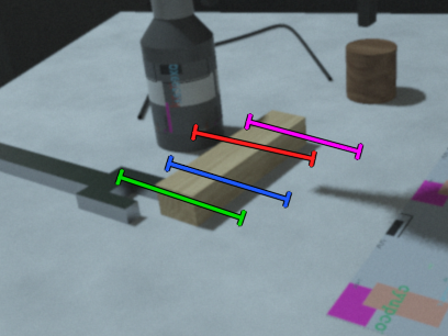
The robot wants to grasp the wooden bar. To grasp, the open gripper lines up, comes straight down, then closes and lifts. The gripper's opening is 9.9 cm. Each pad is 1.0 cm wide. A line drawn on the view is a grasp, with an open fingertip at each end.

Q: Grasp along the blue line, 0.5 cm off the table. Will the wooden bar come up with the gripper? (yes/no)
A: yes
